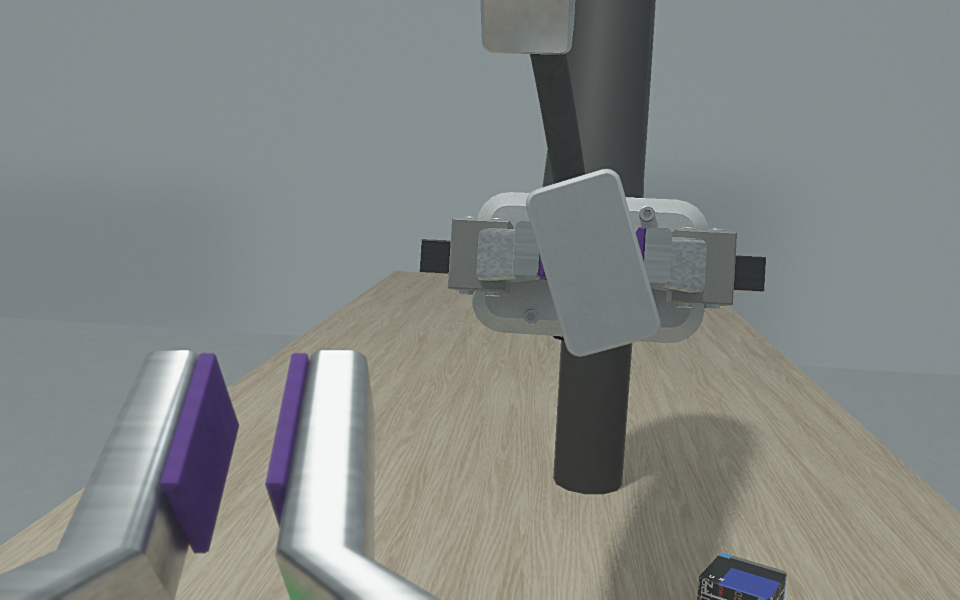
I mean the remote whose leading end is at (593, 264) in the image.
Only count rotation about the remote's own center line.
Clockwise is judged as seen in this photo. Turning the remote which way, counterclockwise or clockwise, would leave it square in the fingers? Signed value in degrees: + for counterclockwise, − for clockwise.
-19.3
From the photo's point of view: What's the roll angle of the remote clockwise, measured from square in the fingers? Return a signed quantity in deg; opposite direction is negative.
-19.3
